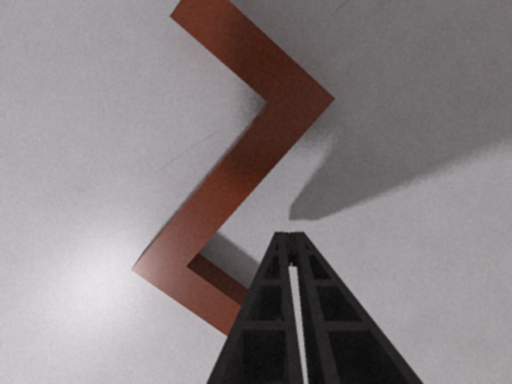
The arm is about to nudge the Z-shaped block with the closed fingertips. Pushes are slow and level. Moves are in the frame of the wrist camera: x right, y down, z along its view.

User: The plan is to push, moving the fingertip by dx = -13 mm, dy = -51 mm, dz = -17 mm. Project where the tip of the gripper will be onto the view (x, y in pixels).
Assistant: [257, 99]

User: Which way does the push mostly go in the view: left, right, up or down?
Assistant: up

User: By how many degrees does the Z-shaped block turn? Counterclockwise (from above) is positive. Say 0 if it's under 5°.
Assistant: 19
